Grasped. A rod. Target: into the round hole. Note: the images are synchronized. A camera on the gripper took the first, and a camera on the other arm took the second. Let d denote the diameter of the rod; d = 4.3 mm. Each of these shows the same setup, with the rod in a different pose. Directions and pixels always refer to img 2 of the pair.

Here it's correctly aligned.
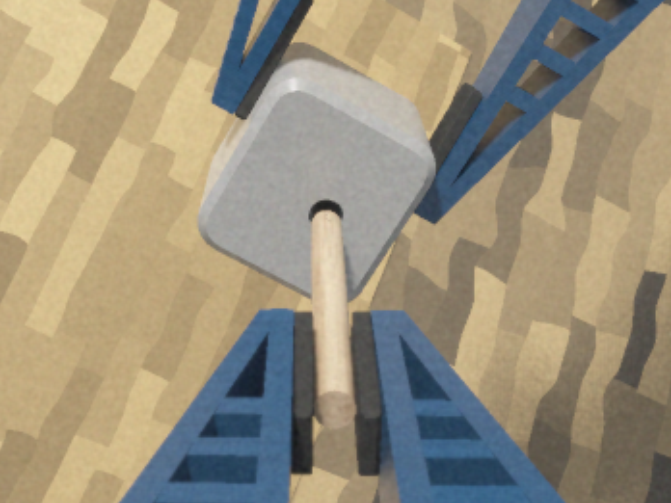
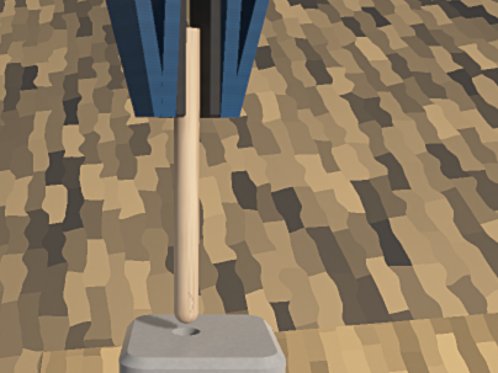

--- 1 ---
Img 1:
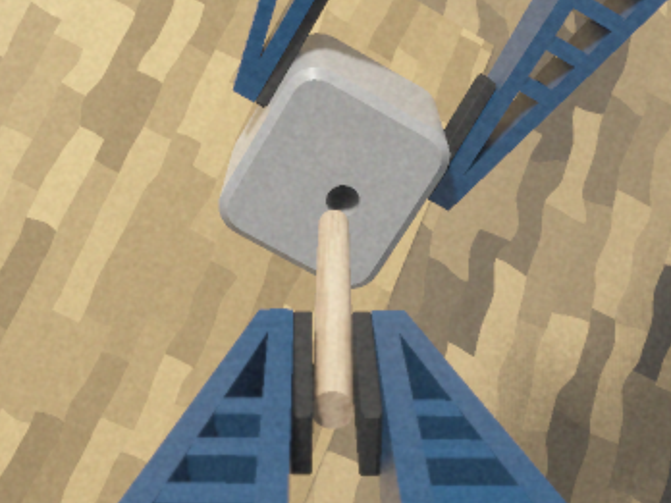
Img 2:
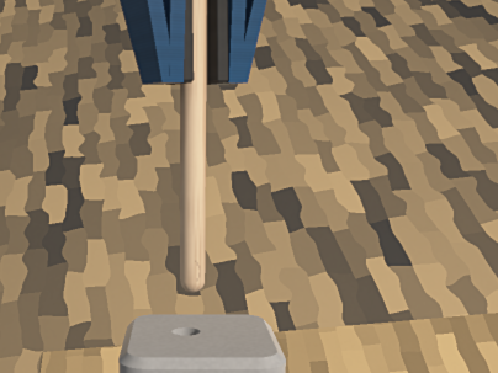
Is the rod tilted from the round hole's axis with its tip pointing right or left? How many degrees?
0 degrees

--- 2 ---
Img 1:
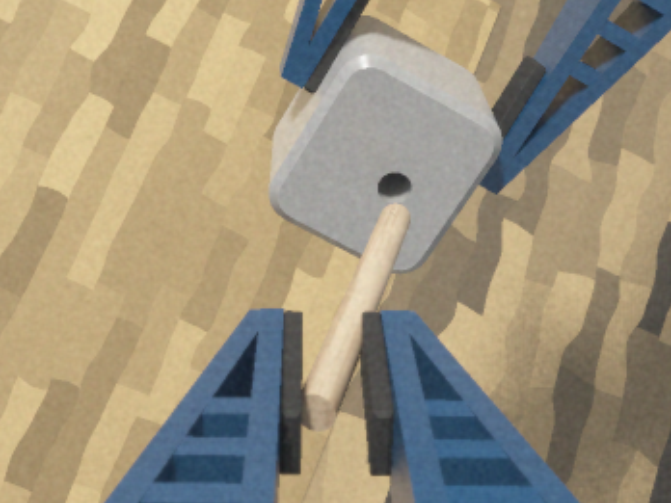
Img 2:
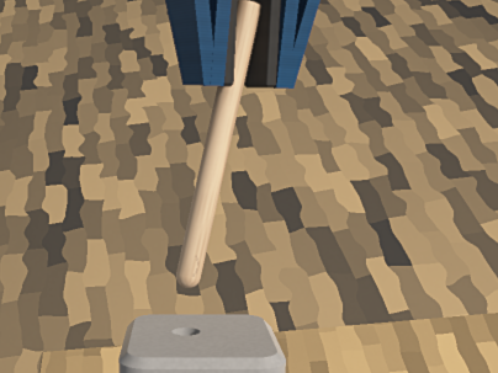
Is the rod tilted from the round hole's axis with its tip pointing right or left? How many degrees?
12 degrees left

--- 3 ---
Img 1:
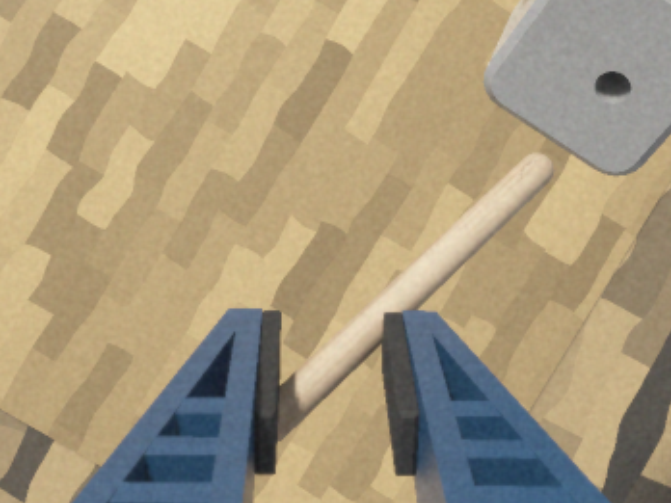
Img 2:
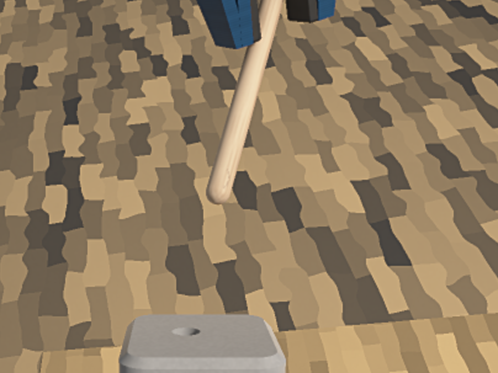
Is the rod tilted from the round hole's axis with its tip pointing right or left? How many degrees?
15 degrees left

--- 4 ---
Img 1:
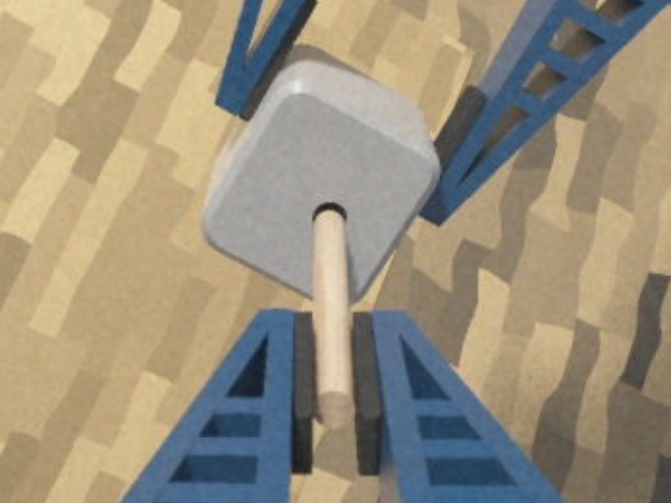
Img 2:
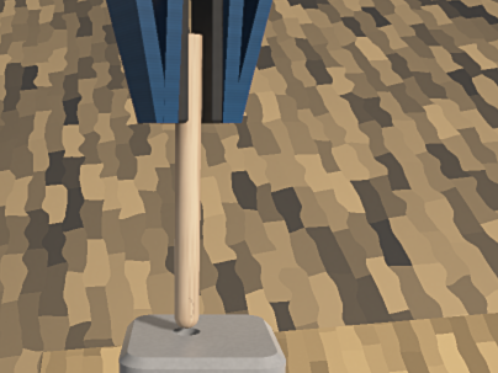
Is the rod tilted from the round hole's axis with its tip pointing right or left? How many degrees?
0 degrees

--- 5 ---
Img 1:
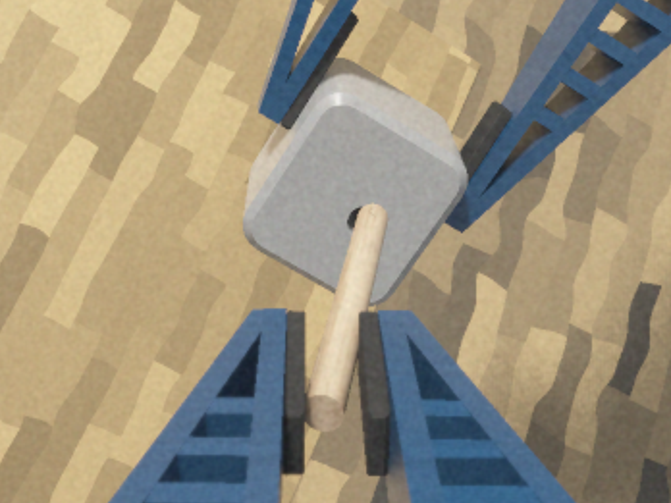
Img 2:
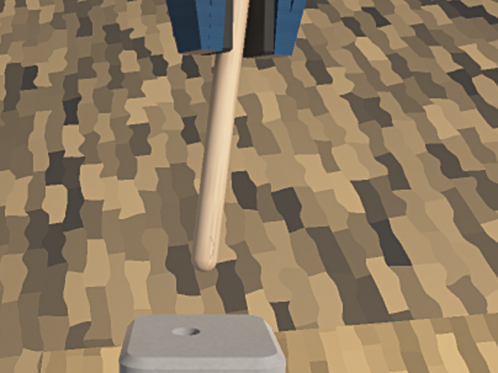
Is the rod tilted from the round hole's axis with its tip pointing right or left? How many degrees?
7 degrees left
